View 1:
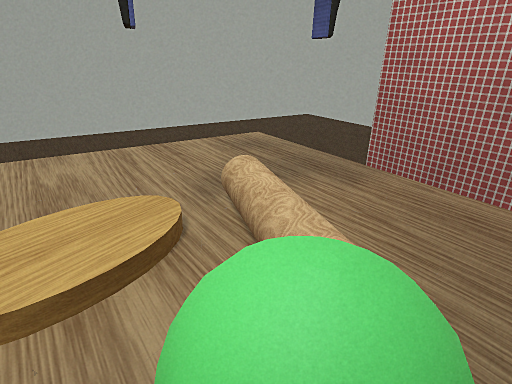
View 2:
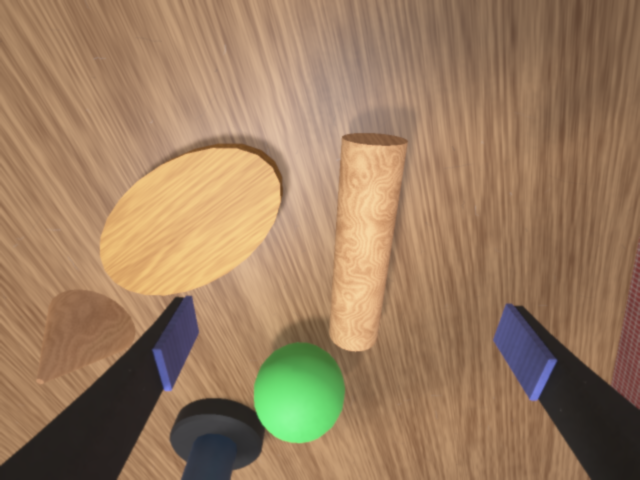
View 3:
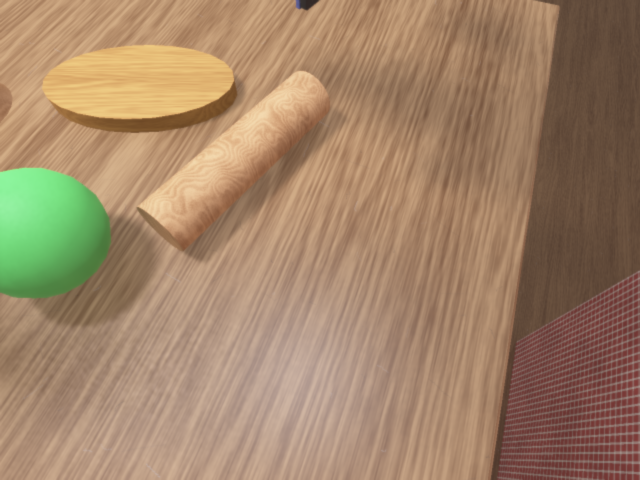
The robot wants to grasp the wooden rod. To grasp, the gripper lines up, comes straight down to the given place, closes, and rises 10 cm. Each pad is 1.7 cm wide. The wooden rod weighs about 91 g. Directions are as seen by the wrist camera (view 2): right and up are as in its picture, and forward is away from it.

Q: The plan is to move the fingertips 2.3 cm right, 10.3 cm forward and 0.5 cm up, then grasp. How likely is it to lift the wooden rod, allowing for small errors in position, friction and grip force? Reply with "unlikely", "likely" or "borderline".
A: borderline

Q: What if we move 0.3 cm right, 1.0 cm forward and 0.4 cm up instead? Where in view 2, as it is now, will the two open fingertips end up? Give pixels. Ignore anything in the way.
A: (214, 298) and (493, 305)

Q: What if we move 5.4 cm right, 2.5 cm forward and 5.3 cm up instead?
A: (345, 174) and (594, 180)

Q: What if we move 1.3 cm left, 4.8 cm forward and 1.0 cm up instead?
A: (207, 271) and (420, 276)

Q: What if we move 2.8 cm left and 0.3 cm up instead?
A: (116, 304) and (418, 312)
